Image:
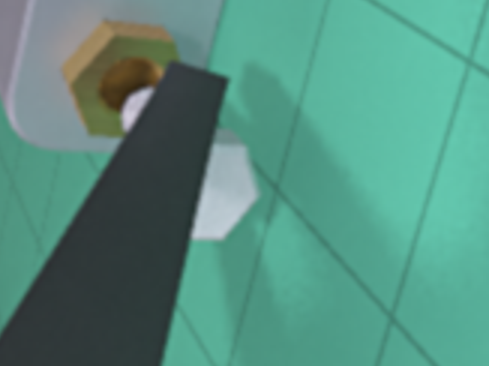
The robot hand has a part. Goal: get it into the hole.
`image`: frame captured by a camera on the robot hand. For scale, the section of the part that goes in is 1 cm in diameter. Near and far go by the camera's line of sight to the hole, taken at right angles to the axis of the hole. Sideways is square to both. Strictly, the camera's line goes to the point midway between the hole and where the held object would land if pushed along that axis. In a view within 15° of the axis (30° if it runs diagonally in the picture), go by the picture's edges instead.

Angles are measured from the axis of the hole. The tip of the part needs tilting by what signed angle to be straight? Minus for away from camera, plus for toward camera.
+4°
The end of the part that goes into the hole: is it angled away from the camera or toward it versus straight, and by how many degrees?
Away from the camera, 4°
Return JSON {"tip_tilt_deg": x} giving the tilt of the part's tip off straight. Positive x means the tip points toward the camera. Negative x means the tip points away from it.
{"tip_tilt_deg": -4}
